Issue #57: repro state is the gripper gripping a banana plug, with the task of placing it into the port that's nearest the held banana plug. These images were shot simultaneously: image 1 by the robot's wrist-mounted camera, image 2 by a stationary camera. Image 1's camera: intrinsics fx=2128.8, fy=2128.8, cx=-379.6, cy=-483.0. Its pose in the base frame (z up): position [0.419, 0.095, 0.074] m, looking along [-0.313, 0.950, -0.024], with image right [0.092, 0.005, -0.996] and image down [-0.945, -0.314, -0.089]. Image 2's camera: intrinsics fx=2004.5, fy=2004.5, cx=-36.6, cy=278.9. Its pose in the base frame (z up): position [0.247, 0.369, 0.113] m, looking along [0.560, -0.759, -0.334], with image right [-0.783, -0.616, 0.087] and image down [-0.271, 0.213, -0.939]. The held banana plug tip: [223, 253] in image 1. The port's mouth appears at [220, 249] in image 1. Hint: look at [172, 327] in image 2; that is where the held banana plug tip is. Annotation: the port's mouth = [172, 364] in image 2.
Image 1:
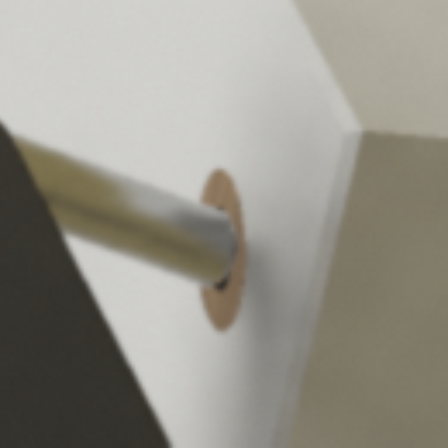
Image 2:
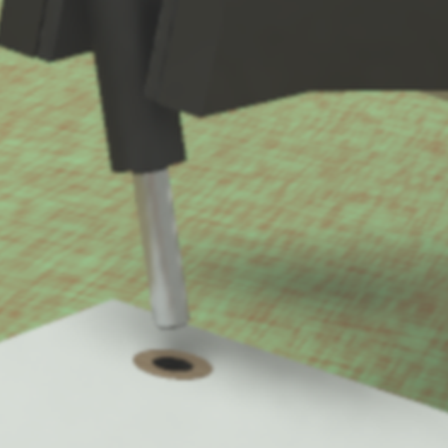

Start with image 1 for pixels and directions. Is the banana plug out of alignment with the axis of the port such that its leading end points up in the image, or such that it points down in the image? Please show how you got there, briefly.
Leading end at [223, 253]
10 mm back along its center line: [51, 188]
If it were straight, that would be at [35, 237]
The difference has a component of 50.4 px up in the image
At about 20.06 px/mm, that's 50.4 / 20.06 = 2.5 mm
Its rear end leans asin(2.5 / 10) = 14° that way, so its leading end points down in the image
=> down

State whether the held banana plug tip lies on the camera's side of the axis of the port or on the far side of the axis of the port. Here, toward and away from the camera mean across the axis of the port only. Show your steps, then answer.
Image 1: leading end at [223, 253], port at [220, 249]
Image 2: leading end at [172, 327], port at [172, 364]
Let g be the gap along the axis, d the offset away from image 1's camera, and s the offset downward in image 1
s ≈ 0.2 mm
In image 1 it looks -0.2 mm out along the axis: 0.95 g + 0.31 d = -0.2
In image 2 it looks 4.1 mm out along the axis: 0.93 g - 0.36 d + 0.04 s = 4.1
Solving: g = 1.9 mm, d = -6.5 mm
=> camera's side

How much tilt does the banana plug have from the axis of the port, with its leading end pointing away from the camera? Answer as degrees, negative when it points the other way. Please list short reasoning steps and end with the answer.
If it were straight, the banana plug would be seen about 72° from end-on
It's seen about 63° from end-on
Its rear end leans 72 - 63 = 9° towards the camera, so its leading end points away from the camera
=> 9
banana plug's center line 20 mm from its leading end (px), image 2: [146, 147]
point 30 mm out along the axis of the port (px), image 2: [208, 91]
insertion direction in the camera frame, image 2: [-0.09, 0.94, 0.33]
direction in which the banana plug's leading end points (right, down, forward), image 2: [0.16, 0.97, 0.16]
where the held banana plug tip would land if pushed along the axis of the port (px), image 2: [170, 343]
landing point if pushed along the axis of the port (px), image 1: [258, 256]

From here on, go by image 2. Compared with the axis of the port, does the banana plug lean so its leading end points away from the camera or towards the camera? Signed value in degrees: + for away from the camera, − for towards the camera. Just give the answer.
-8

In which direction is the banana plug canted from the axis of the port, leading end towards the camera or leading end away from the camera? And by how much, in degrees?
towards, 8 deg
